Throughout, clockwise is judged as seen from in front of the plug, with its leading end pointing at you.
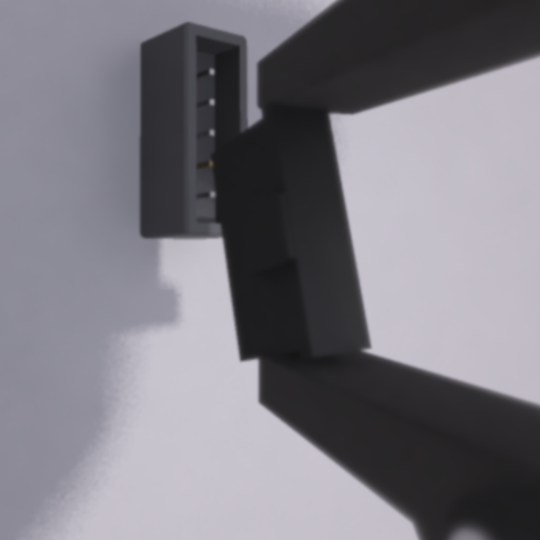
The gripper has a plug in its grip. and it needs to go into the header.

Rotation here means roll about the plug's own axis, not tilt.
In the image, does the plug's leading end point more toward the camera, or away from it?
Away
